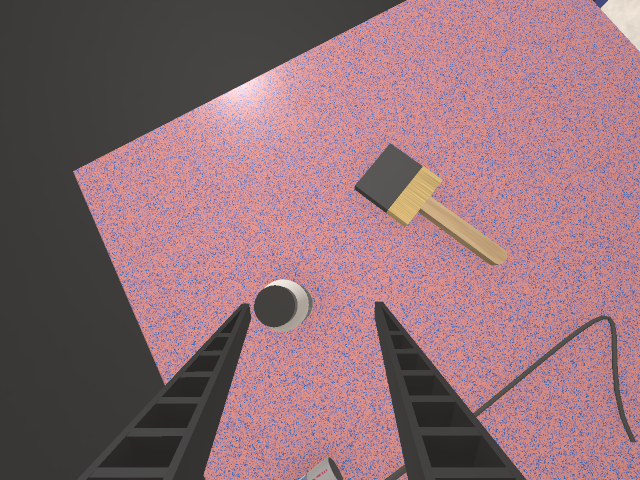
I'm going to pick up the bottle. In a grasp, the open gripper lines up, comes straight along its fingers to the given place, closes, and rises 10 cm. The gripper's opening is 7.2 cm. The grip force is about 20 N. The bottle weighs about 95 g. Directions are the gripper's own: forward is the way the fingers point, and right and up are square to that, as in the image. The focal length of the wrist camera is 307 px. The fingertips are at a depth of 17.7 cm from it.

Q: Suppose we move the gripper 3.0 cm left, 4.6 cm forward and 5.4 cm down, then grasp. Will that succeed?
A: No

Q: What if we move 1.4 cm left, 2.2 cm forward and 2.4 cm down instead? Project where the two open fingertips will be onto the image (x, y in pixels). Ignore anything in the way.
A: [241, 320] and [347, 318]

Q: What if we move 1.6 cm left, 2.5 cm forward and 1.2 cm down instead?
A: [237, 302] and [344, 301]

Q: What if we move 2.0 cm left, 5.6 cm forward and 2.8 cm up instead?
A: [234, 230] and [335, 228]

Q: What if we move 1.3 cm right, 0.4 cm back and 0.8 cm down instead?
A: [272, 326] and [397, 324]

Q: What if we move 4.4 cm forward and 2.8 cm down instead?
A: [267, 305] and [364, 303]

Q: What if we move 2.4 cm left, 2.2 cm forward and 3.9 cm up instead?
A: [210, 235] and [331, 233]

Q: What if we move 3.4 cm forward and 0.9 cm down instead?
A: [262, 291] and [366, 289]

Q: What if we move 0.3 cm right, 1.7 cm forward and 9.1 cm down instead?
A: [273, 396] and [369, 395]
